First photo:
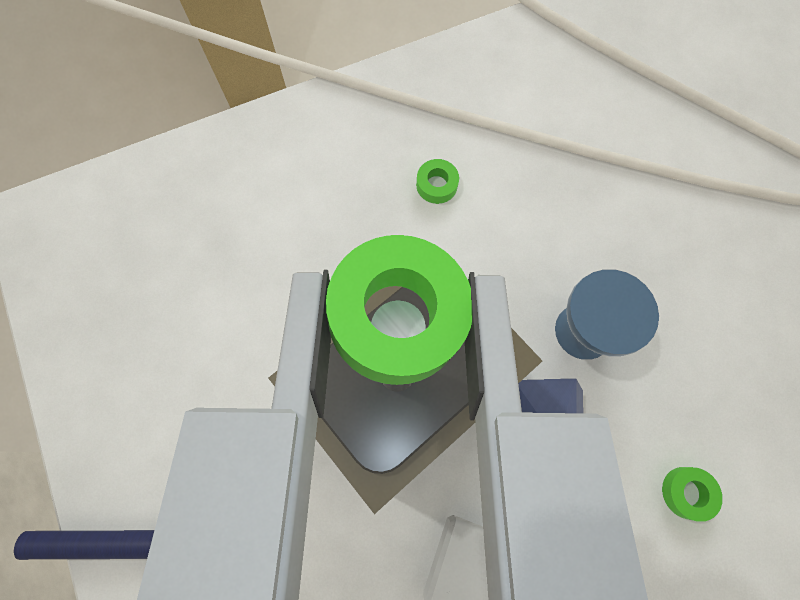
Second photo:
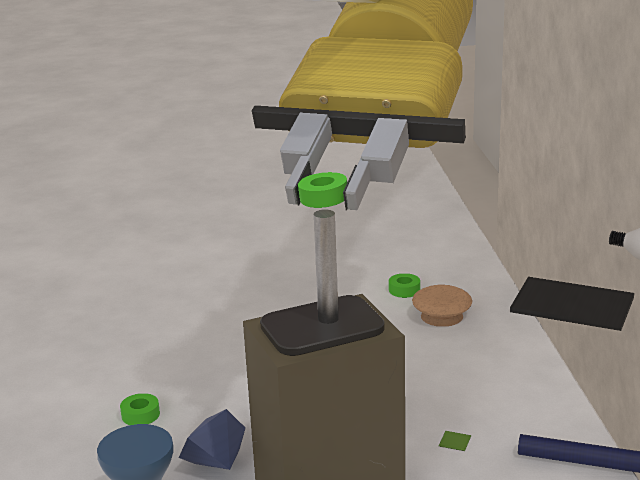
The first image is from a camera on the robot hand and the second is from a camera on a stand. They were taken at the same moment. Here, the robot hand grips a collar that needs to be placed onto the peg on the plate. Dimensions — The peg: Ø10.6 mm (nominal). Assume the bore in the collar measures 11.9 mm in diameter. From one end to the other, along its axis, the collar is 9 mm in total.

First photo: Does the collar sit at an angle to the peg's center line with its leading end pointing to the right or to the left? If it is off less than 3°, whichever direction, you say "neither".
Left
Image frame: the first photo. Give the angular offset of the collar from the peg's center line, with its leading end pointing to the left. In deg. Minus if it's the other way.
+5
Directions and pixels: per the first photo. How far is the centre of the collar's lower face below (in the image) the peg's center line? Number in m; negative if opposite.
+0.0004
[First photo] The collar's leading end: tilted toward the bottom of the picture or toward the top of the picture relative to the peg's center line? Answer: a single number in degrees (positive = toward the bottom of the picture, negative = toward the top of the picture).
+1
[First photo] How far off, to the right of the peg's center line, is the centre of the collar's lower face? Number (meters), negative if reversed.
-0.0004
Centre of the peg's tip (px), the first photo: [398, 326]
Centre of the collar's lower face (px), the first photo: [396, 317]
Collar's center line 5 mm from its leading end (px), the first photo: [398, 309]
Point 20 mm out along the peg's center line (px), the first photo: [398, 295]
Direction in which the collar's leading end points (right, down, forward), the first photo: [-0.09, 0.32, 0.94]
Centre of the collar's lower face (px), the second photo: [324, 198]
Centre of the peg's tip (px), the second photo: [324, 213]
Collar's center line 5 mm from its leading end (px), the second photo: [323, 188]
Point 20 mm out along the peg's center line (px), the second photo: [322, 175]
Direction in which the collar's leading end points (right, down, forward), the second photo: [0.13, 0.90, 0.41]
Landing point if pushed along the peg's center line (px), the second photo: [325, 213]
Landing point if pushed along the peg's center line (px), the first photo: [396, 328]
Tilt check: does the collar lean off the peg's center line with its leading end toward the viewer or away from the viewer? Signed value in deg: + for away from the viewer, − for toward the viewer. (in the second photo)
0
